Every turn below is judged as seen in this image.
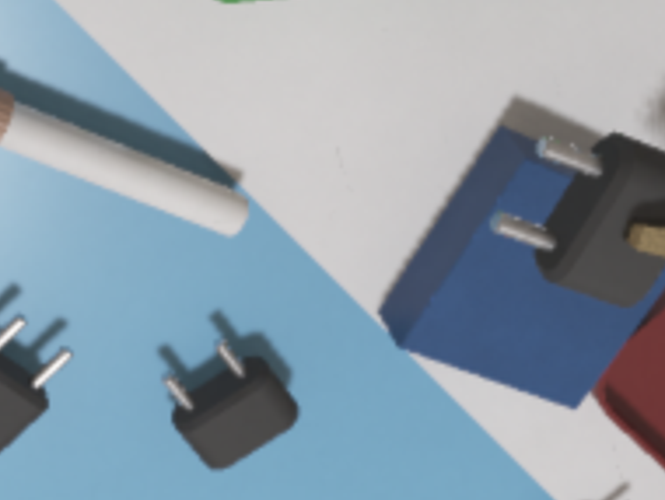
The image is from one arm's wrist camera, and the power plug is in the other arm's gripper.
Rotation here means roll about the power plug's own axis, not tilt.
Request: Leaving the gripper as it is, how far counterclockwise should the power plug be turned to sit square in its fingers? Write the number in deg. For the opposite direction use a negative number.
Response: 7

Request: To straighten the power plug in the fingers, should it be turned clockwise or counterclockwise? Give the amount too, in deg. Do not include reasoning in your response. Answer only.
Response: Counterclockwise, 7°
